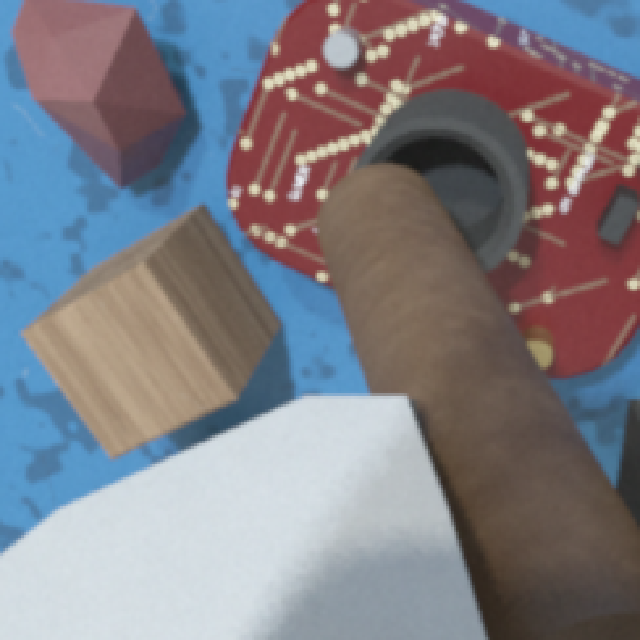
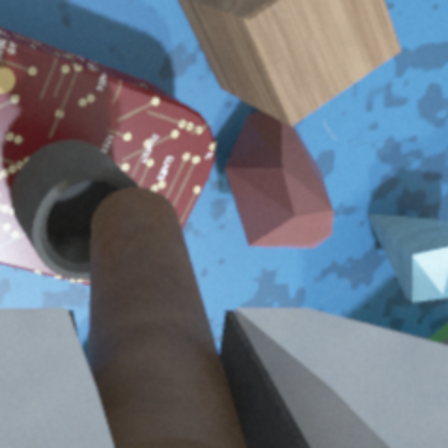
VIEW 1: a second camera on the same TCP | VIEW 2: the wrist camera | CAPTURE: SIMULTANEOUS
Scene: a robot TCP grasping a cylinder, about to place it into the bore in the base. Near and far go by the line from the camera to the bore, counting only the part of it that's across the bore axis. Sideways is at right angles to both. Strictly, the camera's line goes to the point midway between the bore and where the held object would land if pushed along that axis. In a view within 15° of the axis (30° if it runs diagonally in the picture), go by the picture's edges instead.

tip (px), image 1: (378, 223)
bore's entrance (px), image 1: (434, 204)
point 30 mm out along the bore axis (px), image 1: (399, 299)
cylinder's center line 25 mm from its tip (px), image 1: (427, 327)
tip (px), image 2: (135, 228)
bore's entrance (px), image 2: (91, 226)
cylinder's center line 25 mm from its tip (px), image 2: (142, 288)
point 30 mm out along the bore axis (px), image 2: (163, 313)
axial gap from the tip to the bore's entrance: 5 mm
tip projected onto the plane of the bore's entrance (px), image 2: (124, 217)
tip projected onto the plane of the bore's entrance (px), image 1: (385, 209)
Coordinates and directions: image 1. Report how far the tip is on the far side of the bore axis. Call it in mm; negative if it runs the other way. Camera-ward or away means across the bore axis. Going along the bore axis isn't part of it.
3
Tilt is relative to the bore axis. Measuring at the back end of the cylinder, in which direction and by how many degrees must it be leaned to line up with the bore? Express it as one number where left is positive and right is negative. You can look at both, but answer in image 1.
+21.0°
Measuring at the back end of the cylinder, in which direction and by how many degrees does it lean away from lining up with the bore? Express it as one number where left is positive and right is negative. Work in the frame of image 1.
-21.0°
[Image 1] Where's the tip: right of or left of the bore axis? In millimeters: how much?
5 mm left
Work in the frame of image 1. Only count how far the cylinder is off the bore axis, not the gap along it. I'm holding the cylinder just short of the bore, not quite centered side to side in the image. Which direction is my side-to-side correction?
Rightward.
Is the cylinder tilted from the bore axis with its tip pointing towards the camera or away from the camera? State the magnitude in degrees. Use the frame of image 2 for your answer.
17.5° away
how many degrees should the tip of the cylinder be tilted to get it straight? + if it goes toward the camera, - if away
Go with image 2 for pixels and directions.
+17.5°
